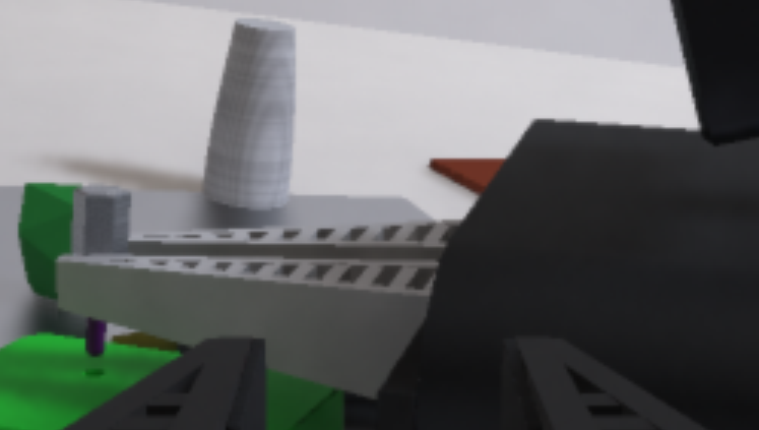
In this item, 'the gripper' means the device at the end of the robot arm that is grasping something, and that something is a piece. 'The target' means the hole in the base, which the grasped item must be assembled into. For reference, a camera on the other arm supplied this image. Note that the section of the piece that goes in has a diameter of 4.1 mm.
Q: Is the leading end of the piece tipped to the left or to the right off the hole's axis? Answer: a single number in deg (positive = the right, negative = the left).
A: -3.5
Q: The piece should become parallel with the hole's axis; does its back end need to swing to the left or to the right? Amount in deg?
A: 3.5 degrees left
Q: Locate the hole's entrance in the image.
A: (94, 372)
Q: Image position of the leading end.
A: (94, 356)
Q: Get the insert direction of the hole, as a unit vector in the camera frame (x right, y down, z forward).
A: [-0.02, 0.98, 0.21]
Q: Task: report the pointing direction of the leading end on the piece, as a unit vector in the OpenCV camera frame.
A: [-0.08, 0.98, 0.19]
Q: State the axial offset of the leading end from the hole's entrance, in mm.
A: 3
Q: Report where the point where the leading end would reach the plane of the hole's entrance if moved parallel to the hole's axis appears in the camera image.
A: (95, 371)
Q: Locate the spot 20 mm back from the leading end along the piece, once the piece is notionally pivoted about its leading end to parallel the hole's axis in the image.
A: (92, 262)
